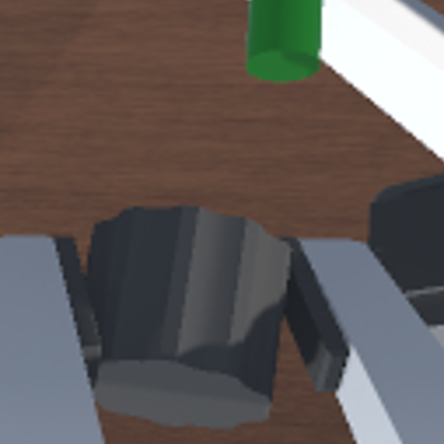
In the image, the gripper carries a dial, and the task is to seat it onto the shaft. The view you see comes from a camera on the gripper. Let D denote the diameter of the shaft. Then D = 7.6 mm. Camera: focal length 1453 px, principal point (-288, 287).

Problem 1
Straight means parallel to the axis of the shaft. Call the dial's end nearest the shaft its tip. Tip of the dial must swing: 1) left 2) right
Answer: 1
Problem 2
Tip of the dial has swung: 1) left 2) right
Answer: 2
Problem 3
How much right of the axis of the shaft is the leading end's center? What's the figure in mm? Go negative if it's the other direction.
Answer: -8.4
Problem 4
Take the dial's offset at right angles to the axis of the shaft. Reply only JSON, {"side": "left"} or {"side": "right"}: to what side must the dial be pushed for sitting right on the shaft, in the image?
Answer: {"side": "right"}
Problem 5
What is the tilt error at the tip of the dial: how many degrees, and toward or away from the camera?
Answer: 4° away from the camera
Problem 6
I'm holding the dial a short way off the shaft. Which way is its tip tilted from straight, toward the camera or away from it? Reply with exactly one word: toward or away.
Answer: away
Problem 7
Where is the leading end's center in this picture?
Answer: (189, 247)
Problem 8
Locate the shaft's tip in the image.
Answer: (282, 66)
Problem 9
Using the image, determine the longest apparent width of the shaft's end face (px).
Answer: 75 px
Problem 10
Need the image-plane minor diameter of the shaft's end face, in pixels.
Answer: 32 px
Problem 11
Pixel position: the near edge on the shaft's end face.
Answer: (284, 49)
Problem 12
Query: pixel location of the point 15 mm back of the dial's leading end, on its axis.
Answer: (169, 378)
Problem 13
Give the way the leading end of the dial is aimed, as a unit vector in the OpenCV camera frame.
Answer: [0.24, -0.91, 0.33]
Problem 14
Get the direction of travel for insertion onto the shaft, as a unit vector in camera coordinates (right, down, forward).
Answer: [0.15, -0.95, 0.28]
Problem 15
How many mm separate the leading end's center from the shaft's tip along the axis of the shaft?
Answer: 21.5 mm
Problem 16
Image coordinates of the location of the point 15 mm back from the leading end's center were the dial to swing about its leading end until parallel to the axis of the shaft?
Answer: (180, 382)
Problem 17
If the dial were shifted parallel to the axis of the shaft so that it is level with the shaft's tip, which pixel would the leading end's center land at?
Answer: (201, 66)
